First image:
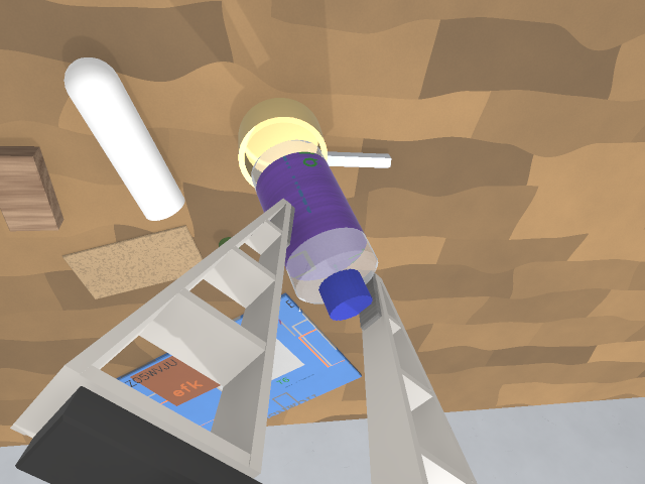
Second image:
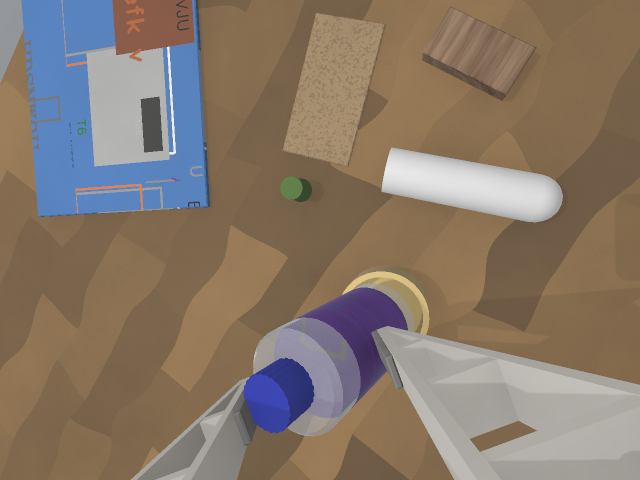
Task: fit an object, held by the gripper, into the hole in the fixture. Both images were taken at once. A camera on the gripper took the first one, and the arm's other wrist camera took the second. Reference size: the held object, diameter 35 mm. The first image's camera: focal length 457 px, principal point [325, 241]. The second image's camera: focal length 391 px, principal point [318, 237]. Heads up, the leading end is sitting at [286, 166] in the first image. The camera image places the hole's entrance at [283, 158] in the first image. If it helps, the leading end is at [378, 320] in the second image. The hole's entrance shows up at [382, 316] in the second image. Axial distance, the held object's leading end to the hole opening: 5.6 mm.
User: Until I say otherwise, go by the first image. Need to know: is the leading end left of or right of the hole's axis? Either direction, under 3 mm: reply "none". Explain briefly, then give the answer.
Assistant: Leading end at [286, 166], hole at [283, 158]
Gap along the axis ≈ 5.6 mm
Pushed straight in, it lands at [285, 160]
Its miss has a component of 1.8 px right
Scale that way ≈ 2.11 px/mm
Offset = 1.8 / 2.11 = 0.9 mm
Answer: none
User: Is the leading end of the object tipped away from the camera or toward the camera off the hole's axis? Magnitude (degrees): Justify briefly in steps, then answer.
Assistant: If it were straight, the object would be seen about 30° from end-on
It's seen about 48° from end-on
Its back end leans 48 - 30 = 18° away from the camera, so its leading end points toward the camera
Answer: Toward, 18°
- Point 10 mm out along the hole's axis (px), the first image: [285, 169]
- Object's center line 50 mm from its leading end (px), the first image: [325, 250]
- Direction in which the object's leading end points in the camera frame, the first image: [-0.36, -0.77, 0.52]
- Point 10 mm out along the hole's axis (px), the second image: [380, 322]
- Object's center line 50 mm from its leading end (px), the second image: [318, 364]
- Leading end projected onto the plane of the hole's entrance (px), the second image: [379, 317]
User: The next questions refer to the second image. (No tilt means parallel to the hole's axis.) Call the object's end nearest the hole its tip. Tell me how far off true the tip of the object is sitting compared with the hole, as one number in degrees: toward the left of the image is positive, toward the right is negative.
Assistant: -20°
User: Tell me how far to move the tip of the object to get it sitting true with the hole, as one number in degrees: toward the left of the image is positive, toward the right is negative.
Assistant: 20°
